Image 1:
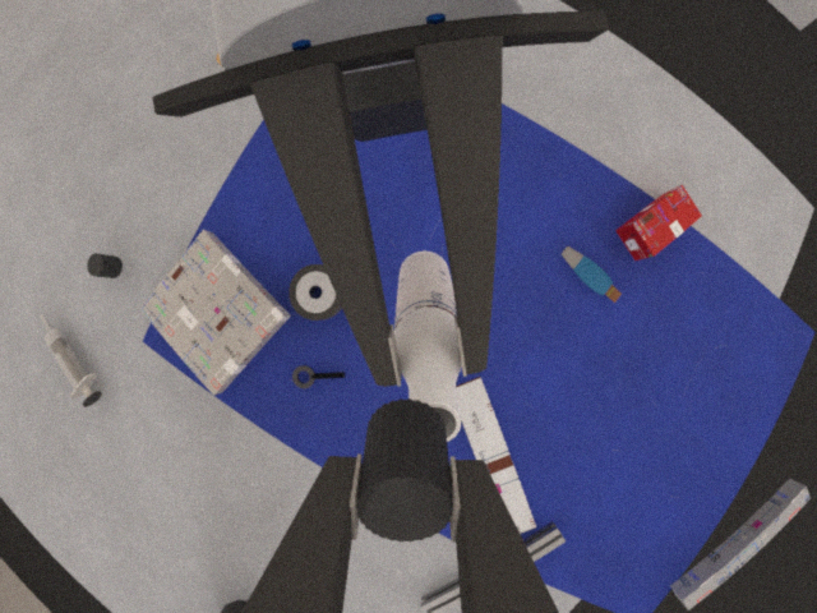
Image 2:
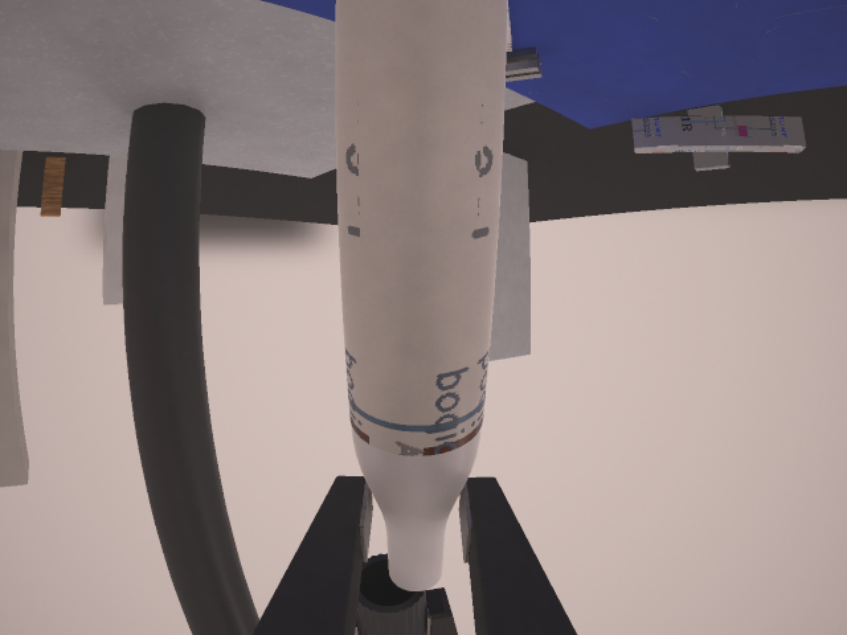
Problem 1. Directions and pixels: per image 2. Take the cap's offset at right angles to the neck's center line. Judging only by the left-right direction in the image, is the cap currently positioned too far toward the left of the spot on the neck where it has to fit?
Yes

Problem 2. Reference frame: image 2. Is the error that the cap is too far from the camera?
No

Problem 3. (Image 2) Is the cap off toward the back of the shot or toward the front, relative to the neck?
Toward the front

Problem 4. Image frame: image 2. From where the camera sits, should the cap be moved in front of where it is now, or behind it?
behind
